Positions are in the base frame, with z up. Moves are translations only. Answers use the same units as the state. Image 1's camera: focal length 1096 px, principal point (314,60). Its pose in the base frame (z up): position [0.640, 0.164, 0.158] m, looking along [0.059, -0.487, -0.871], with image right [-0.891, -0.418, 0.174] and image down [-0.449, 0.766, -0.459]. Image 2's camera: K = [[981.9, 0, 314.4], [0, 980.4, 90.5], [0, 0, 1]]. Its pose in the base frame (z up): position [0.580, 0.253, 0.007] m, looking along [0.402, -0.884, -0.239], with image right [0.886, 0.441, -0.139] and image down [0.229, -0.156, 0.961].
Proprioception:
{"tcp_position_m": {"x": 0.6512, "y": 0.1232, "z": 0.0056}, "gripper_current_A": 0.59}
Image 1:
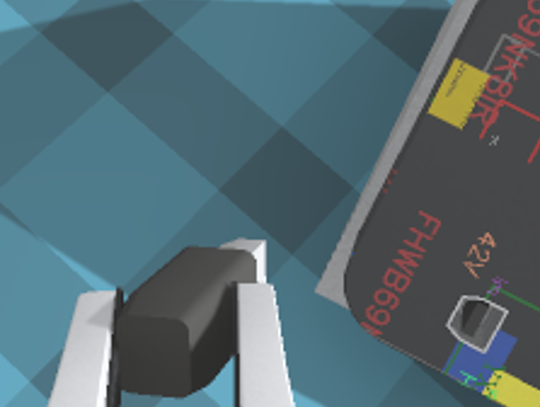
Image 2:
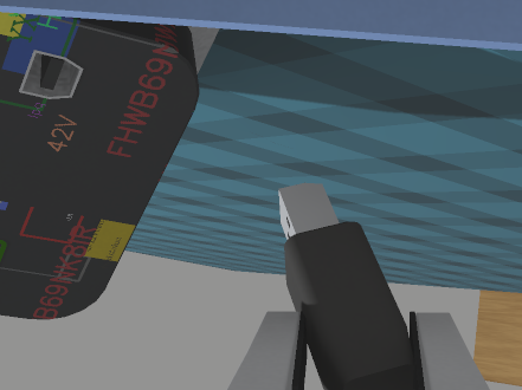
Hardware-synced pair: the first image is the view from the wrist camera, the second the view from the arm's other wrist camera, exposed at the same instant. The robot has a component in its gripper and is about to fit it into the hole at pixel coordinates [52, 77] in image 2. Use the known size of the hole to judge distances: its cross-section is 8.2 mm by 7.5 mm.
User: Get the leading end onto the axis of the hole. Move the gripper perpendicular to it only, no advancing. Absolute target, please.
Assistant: {"x": 0.6105, "y": 0.1215, "z": 0.0070}
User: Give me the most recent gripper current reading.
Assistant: 0.59 A
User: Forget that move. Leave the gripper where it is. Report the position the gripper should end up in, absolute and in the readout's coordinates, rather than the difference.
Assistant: {"x": 0.6512, "y": 0.1232, "z": 0.0056}
